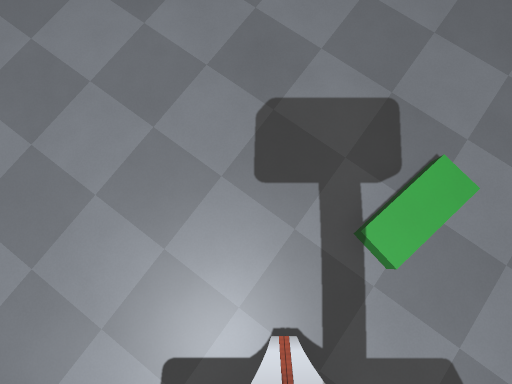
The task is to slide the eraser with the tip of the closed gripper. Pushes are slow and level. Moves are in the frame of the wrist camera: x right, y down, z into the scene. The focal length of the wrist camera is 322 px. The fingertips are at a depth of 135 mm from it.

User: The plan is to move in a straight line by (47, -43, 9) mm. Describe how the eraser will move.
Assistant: It slides along with almost no turn.

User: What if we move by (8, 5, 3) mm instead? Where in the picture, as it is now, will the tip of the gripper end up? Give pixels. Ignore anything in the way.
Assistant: (302, 346)

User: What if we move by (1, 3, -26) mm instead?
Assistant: (294, 382)
